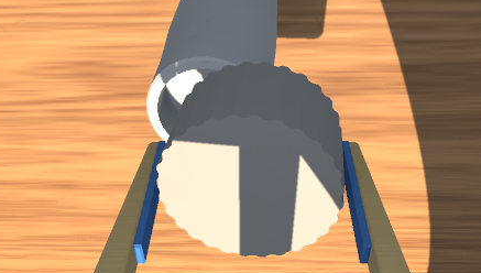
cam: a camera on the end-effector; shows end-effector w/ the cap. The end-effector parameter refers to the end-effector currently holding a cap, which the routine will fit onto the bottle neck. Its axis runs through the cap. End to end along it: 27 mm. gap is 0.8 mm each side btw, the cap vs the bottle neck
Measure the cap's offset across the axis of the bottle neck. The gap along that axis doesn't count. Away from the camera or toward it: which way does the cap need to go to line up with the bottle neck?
away
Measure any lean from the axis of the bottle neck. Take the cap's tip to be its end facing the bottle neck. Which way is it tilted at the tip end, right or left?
right
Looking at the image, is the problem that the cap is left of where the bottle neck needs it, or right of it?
It's right of it.
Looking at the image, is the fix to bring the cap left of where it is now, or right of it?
The fix is to bring it left.
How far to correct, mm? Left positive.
17.4 mm
